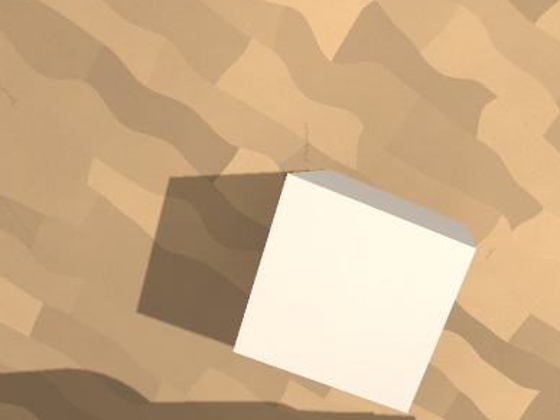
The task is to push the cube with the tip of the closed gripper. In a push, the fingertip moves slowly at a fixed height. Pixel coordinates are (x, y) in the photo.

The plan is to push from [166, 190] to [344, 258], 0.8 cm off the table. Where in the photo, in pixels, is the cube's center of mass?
[365, 280]

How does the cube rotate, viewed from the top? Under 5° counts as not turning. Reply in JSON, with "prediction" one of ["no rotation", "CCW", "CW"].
{"prediction": "no rotation"}
